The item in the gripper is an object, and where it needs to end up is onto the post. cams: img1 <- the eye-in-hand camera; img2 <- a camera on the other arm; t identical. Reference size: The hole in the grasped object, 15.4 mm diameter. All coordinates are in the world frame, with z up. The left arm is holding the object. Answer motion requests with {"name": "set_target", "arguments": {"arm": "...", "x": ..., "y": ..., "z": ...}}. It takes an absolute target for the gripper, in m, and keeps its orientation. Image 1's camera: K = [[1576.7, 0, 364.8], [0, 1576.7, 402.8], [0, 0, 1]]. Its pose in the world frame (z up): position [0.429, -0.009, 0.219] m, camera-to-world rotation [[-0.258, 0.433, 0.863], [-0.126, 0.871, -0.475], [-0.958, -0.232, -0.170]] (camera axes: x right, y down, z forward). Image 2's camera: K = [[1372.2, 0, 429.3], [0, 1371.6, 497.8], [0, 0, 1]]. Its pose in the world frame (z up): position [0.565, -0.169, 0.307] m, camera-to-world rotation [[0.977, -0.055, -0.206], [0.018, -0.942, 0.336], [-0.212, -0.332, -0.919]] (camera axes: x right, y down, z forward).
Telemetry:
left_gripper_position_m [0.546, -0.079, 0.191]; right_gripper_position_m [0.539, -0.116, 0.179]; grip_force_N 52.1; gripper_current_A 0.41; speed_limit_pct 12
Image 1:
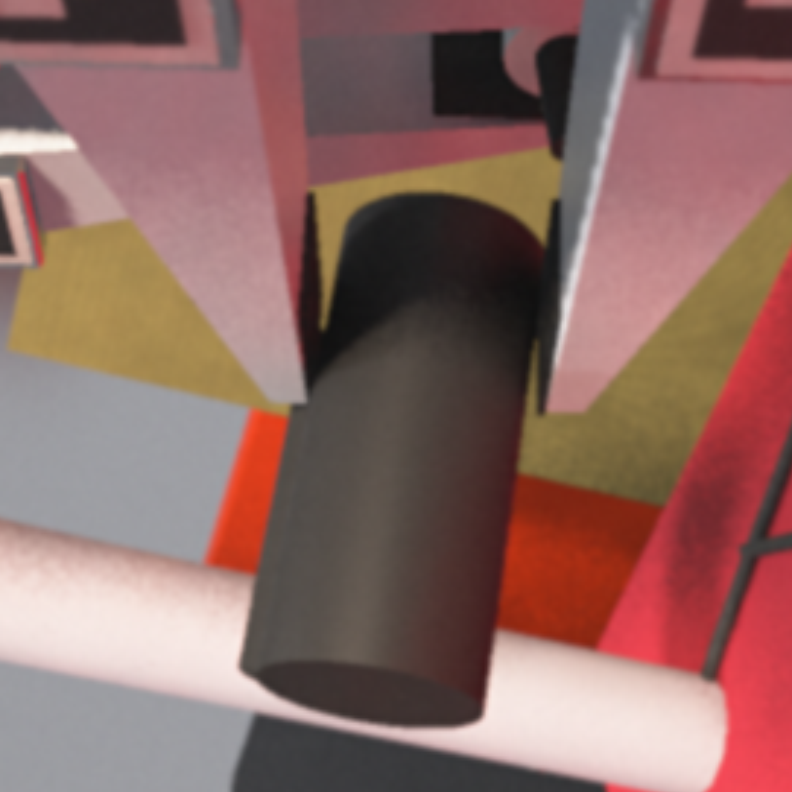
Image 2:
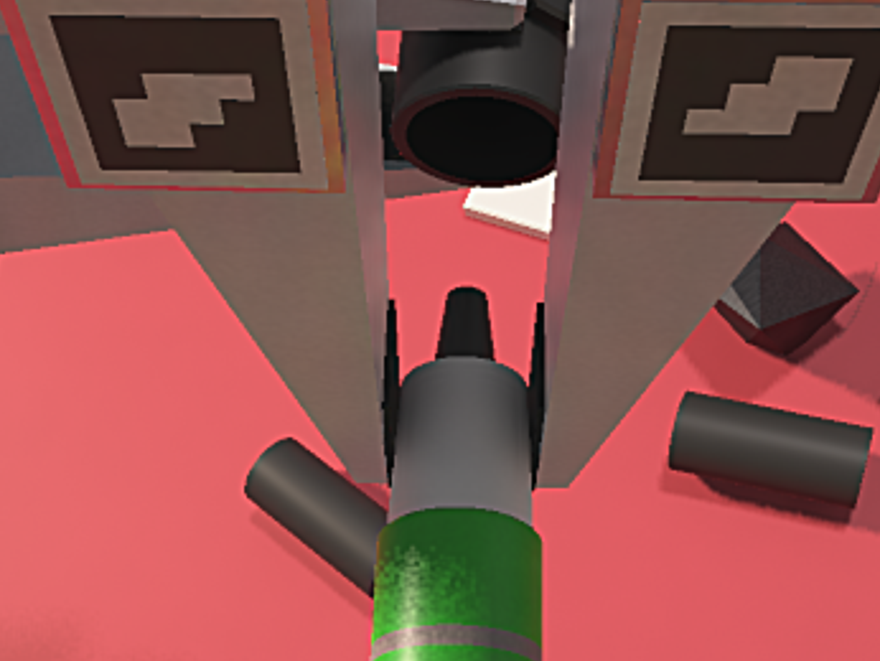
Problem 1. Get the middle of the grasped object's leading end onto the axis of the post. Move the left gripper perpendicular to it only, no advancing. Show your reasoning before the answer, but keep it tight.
Now at [0.546, -0.079, 0.191]
Move by [-0.003, -0.001, -0.011]
x: 0.546 - 0.003 = 0.543
y: -0.079 - 0.001 = -0.080
z: 0.191 - 0.011 = 0.180
Final answer: {"name": "set_target", "arguments": {"arm": "left", "x": 0.543, "y": -0.080, "z": 0.180}}
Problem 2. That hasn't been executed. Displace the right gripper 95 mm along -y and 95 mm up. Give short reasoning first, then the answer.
Now at [0.539, -0.116, 0.179]
Move by [0.000, -0.095, 0.095]
x: 0.539 + 0.000 = 0.539
y: -0.116 - 0.095 = -0.211
z: 0.179 + 0.095 = 0.274
Final answer: {"name": "set_target", "arguments": {"arm": "right", "x": 0.539, "y": -0.211, "z": 0.274}}
